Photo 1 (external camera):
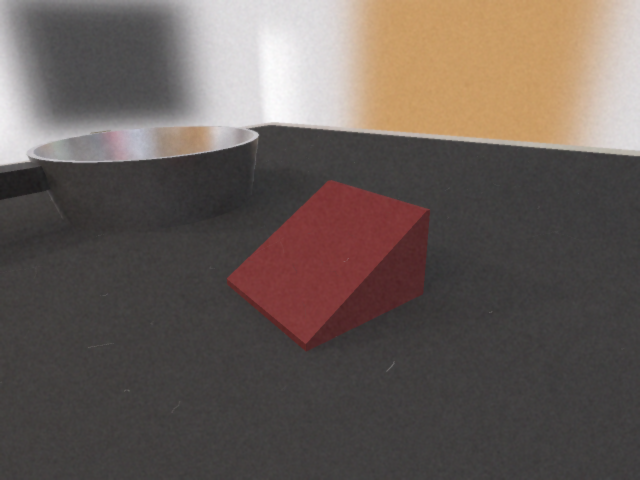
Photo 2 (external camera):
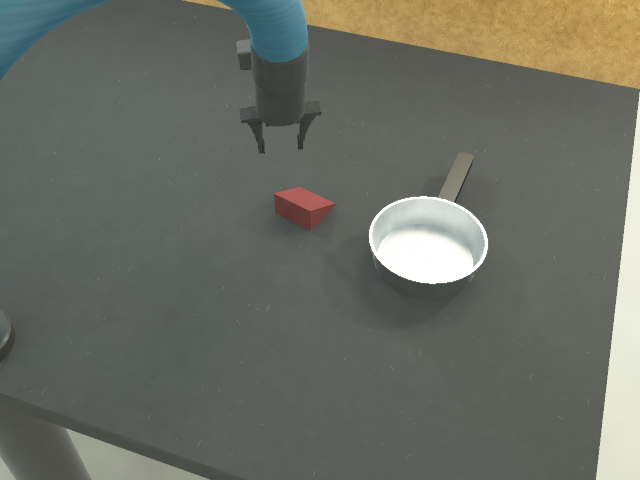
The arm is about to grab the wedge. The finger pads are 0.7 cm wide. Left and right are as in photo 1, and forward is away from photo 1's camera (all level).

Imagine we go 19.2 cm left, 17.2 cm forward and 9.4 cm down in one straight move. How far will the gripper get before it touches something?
About 25.5 cm
